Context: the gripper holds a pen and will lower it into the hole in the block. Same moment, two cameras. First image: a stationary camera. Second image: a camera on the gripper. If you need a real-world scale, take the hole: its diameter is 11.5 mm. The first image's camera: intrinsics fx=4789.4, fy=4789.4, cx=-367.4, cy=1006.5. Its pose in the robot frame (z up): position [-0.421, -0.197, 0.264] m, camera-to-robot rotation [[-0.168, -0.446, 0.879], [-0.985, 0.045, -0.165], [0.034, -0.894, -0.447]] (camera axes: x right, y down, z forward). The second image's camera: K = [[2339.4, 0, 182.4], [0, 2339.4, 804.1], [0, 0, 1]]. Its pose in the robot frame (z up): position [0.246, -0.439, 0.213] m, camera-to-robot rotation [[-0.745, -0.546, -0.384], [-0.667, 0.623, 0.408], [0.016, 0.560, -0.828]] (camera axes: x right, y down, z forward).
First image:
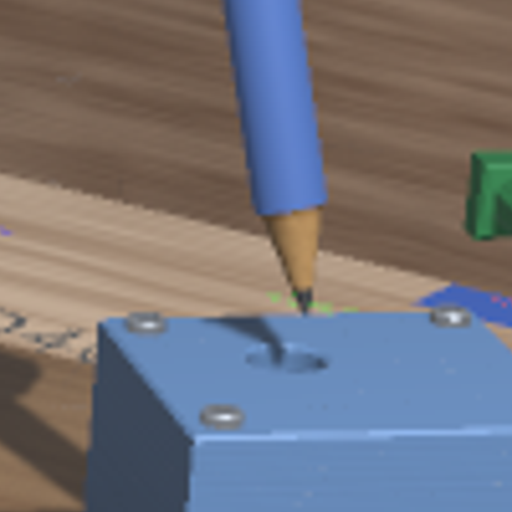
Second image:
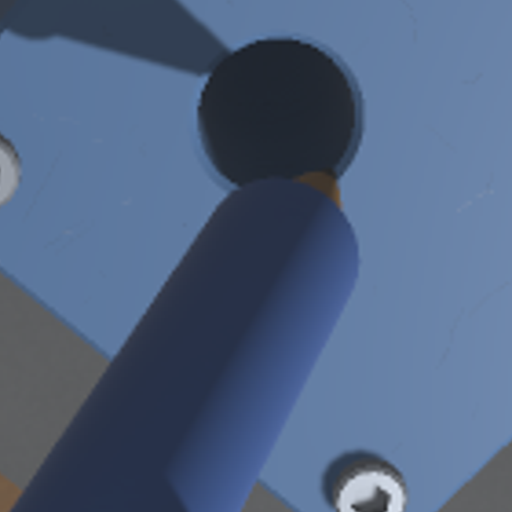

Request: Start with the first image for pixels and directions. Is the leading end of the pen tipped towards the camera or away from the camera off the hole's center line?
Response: towards
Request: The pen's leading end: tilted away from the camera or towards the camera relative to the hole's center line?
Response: towards
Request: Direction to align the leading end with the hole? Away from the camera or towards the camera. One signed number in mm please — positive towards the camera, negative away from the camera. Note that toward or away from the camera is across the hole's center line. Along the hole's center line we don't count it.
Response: -2.9
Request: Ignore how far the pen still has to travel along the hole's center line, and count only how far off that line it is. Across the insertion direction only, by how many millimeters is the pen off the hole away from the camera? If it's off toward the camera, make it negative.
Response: -2.9 mm
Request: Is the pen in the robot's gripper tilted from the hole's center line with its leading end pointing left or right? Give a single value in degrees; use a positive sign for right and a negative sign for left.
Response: 14
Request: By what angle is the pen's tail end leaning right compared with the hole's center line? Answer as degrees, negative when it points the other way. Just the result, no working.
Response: -14
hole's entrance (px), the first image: [286, 357]
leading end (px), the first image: [306, 314]
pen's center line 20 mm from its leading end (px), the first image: [285, 174]
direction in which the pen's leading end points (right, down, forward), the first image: [0.18, 0.94, 0.30]
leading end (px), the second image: [329, 174]
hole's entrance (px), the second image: [276, 120]
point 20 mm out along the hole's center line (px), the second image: [291, 217]
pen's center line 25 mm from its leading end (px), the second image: [247, 311]
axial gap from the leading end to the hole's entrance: 7.5 mm
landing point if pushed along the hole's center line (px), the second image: [322, 139]
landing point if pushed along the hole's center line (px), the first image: [301, 365]
